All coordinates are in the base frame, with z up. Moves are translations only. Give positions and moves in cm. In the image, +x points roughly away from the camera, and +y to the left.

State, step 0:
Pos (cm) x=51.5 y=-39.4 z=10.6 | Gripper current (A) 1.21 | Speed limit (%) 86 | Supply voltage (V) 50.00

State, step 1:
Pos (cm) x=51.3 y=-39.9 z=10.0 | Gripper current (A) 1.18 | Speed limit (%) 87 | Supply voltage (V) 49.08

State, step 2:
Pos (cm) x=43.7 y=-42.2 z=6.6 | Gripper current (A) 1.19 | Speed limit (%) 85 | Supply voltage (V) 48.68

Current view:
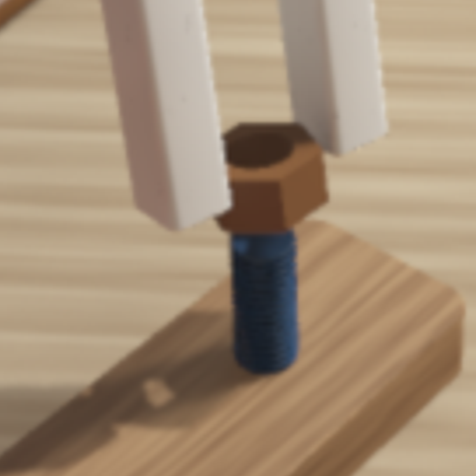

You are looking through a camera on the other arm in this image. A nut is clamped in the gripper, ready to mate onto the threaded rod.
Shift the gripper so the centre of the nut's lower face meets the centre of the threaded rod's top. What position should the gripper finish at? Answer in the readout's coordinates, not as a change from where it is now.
x=43.7 y=-42.1 z=6.0
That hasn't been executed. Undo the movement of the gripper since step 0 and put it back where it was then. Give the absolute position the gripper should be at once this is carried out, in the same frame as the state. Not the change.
x=51.5 y=-39.4 z=10.6
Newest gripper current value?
1.19 A
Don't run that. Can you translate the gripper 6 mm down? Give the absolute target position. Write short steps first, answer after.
Now at x=43.7 y=-42.2 z=6.6
Move by x=0.0 y=0.0 z=-0.6
x: 43.7 + 0.0 = 43.7
y: -42.2 + 0.0 = -42.2
z: 6.6 - 0.6 = 6.0
Answer: x=43.7 y=-42.2 z=6.0
